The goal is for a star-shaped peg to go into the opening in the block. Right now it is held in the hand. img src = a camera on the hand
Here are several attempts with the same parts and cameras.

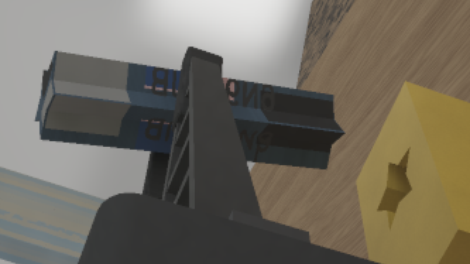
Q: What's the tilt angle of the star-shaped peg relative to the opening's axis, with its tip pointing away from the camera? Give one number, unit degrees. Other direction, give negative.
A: 19
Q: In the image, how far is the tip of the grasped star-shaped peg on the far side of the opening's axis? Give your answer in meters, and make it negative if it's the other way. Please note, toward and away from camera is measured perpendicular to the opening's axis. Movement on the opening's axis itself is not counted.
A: 0.0024
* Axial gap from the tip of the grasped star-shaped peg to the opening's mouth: 0.0274 m

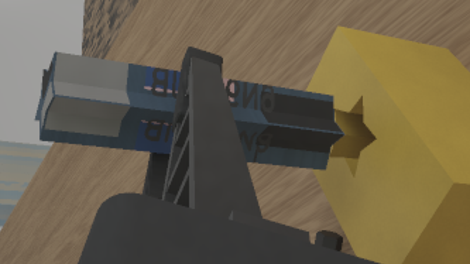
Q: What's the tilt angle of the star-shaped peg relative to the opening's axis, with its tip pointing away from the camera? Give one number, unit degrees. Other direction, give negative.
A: 0
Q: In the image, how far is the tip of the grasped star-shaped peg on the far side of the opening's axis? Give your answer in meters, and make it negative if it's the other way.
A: 0.0000
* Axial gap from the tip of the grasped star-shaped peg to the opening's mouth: 0.0108 m

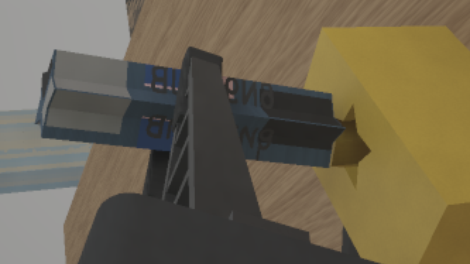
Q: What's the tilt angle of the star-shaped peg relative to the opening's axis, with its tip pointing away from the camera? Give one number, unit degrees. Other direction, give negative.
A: 6
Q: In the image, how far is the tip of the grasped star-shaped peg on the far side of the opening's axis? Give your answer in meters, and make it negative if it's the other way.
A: 0.0052
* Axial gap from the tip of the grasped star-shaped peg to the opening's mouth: 0.0054 m
